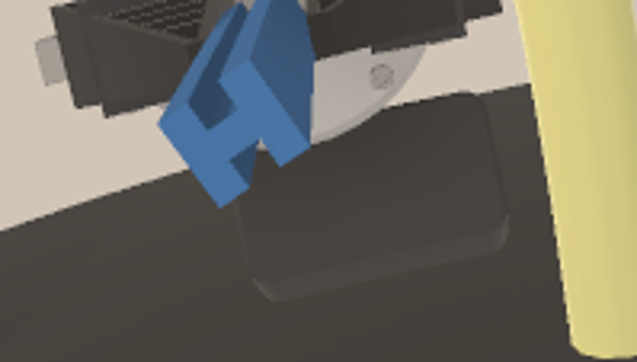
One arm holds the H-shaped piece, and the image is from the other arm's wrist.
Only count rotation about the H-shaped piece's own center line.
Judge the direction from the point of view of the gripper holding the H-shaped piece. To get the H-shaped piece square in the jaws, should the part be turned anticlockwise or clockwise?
Anticlockwise
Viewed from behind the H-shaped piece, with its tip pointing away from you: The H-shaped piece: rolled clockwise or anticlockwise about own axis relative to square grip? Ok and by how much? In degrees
Clockwise, 22°
